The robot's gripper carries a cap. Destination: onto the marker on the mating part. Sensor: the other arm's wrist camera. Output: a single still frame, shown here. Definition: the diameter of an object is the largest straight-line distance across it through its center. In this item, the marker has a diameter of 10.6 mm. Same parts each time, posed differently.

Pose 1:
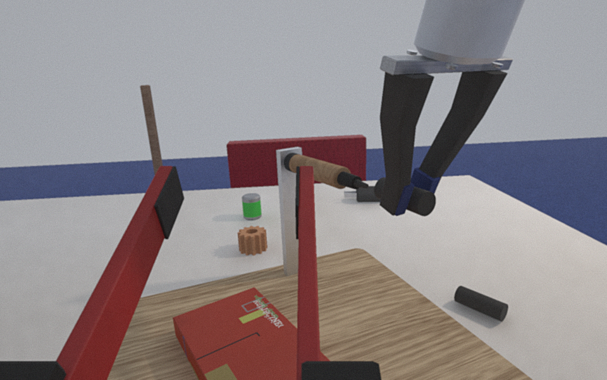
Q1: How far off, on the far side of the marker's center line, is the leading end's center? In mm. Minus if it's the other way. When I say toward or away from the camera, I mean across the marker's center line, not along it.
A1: -3.4

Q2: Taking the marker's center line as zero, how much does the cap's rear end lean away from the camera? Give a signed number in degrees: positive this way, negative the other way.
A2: -3

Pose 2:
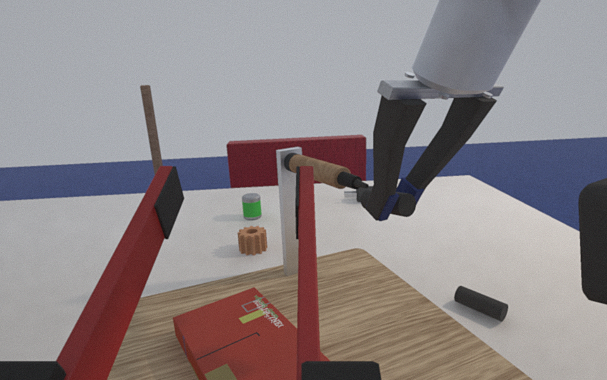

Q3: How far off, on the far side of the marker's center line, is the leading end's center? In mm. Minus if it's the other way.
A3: 4.2

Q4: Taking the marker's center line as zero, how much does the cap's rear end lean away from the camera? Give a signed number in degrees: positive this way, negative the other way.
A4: -7

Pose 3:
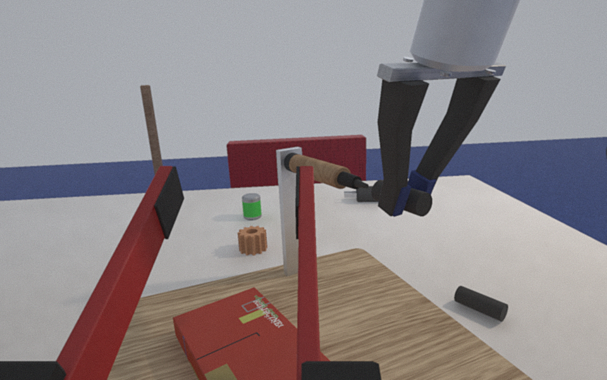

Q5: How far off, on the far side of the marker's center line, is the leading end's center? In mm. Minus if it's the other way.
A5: 0.0

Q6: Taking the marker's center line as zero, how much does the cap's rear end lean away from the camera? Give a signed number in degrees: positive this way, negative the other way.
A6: 0

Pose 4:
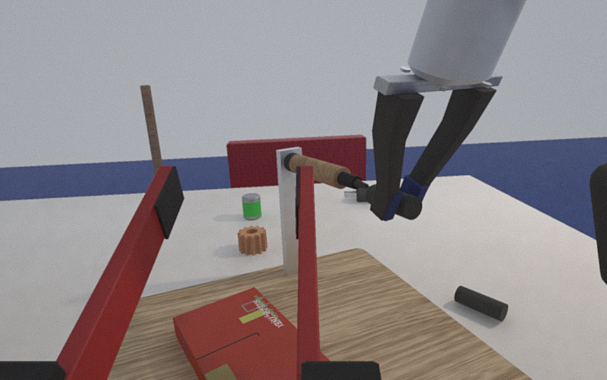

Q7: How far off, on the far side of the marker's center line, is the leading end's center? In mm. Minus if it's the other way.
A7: 2.3

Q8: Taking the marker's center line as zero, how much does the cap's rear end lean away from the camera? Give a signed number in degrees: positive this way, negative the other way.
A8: -6

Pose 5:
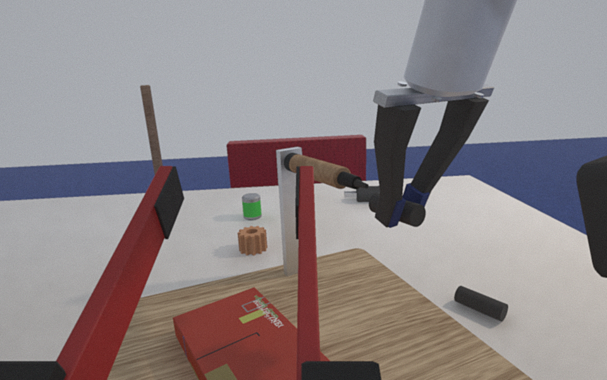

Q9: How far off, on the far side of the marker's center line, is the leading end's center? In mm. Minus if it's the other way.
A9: 10.8

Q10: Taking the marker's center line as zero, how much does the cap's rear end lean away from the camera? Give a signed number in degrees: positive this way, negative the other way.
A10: -1

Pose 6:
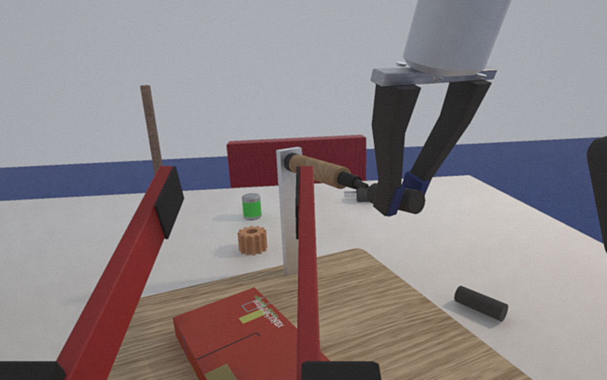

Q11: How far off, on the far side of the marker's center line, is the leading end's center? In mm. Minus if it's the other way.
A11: 3.1

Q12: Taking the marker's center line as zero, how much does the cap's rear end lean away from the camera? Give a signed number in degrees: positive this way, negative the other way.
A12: -4

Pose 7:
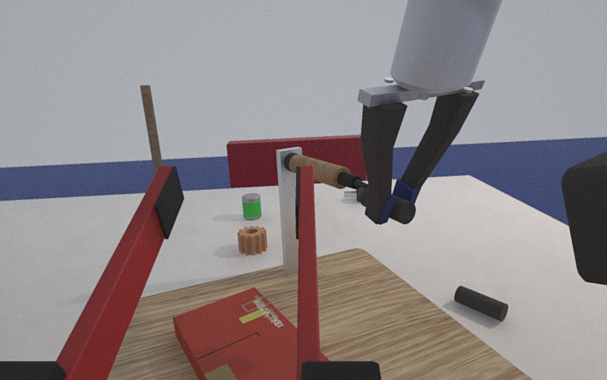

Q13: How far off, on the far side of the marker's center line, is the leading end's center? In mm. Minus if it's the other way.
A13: 3.6

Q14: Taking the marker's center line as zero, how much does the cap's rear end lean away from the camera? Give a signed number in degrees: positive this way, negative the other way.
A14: -1

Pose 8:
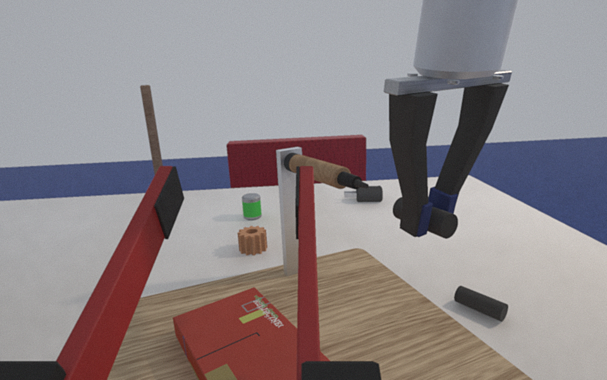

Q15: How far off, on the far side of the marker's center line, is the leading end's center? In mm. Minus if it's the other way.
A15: 5.8

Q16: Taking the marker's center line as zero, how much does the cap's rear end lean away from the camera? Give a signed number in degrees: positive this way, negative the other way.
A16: -3
